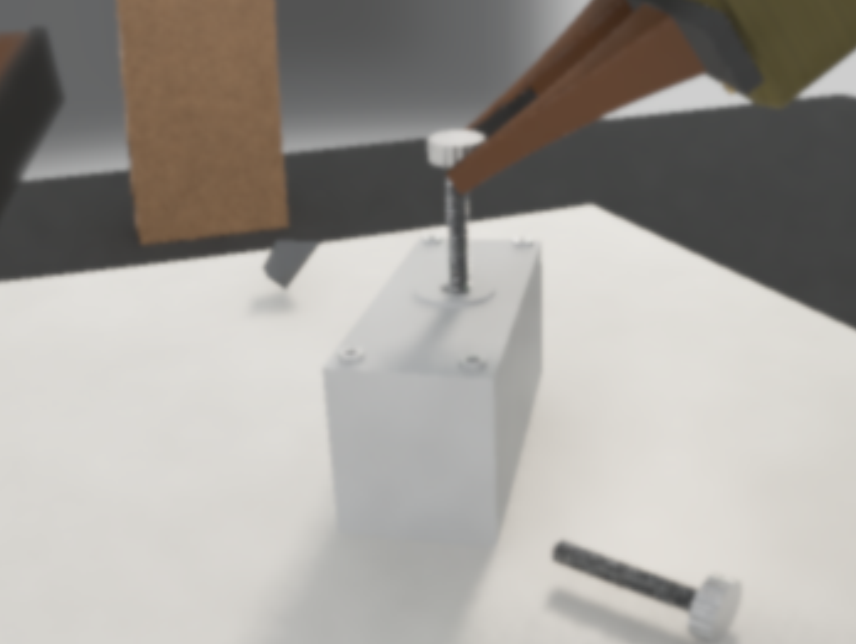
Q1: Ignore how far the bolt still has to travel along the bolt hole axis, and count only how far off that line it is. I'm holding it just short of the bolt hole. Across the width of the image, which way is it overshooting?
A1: To the right.
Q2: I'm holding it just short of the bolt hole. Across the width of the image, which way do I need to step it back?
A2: To the left.
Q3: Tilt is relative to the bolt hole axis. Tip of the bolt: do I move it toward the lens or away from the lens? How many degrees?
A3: Toward the lens, 4°
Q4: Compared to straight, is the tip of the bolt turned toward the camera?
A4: No
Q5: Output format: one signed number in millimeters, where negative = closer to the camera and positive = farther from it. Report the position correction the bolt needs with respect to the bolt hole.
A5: 3.9
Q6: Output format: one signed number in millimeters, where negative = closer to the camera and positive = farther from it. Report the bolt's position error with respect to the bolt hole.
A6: -3.9
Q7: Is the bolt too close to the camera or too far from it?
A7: Too close
